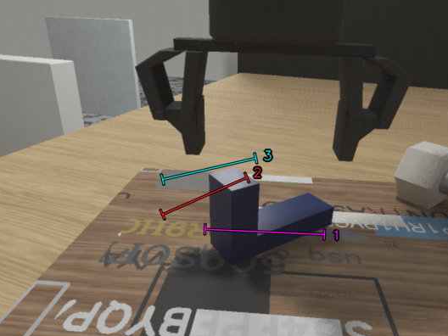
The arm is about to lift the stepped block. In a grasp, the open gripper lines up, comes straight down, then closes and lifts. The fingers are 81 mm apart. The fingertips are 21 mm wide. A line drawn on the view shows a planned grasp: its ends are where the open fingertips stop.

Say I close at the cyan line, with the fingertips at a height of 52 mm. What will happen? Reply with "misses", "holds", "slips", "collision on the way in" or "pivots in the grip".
misses
